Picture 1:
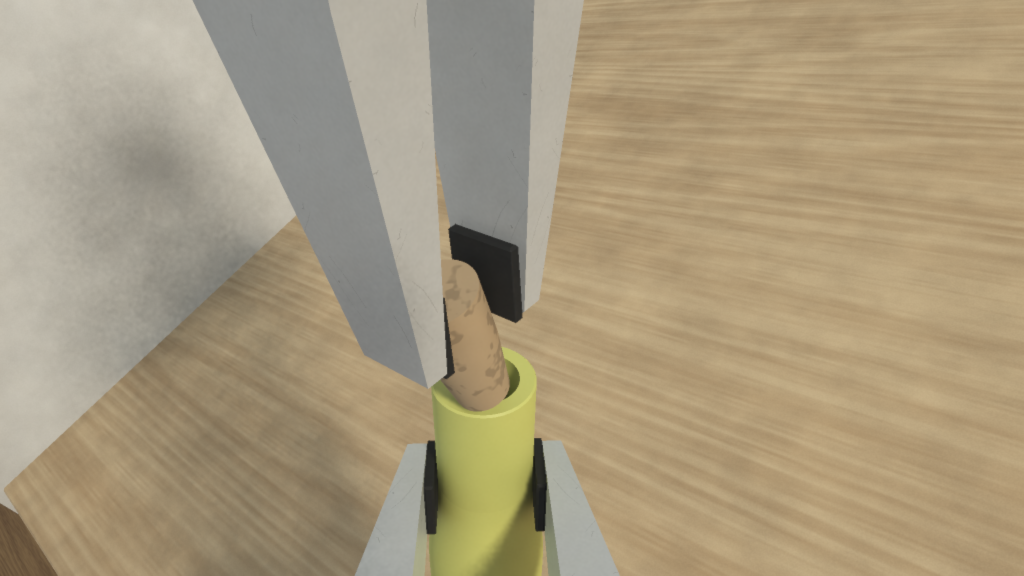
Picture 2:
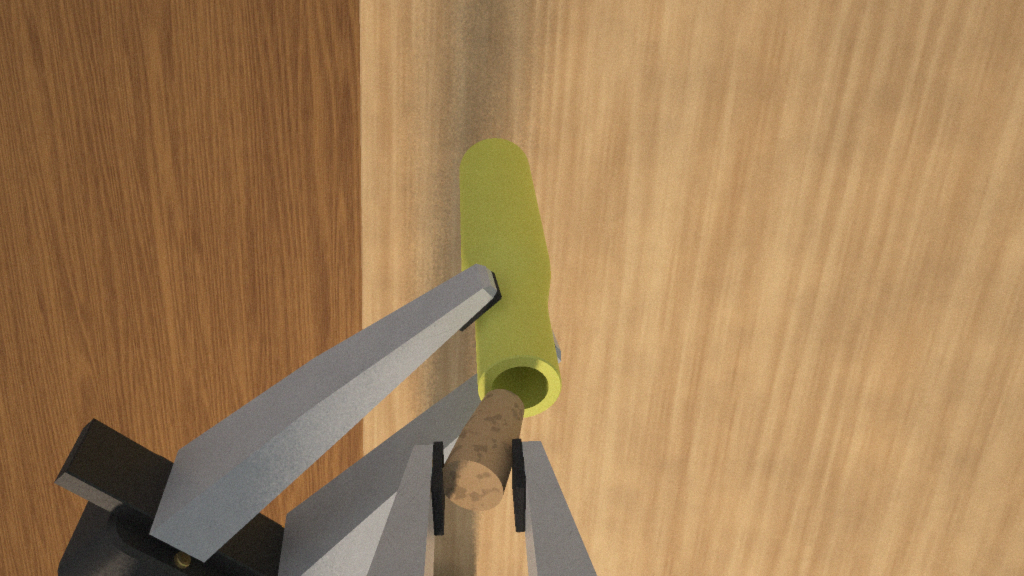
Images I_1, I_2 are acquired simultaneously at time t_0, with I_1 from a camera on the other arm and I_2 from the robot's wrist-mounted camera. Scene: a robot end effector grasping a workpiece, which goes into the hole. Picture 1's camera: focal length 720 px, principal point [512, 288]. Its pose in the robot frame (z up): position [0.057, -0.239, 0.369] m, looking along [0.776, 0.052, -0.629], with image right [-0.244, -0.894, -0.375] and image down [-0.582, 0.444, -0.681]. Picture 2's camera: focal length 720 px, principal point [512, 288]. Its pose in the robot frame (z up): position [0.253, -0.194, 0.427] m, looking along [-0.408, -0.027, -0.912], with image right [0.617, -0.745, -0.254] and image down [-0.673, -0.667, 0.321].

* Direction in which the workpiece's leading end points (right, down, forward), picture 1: [0.24, 0.65, 0.72]
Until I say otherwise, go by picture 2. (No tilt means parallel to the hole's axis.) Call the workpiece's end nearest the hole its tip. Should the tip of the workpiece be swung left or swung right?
It should be swung left.
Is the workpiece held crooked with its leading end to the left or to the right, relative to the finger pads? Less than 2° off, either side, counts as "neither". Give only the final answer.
Right
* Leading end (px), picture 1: [482, 387]
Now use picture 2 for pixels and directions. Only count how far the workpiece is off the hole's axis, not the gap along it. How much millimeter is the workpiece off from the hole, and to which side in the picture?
5 mm to the left
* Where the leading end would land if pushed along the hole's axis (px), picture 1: [482, 397]
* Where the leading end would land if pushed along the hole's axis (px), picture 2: [502, 399]
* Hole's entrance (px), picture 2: [520, 388]
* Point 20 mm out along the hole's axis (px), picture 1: [482, 299]
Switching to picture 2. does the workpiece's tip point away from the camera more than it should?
yes
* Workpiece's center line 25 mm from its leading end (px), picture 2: [475, 474]
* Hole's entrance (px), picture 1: [483, 377]
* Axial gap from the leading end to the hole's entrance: 3 mm
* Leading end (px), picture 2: [503, 406]
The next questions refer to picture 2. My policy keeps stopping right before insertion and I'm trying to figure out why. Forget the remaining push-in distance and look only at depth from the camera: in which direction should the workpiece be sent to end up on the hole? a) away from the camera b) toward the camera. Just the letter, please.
b
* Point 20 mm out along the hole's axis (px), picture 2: [526, 446]
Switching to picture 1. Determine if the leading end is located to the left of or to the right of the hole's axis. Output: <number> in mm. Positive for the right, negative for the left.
0
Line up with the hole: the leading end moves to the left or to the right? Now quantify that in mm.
0 mm
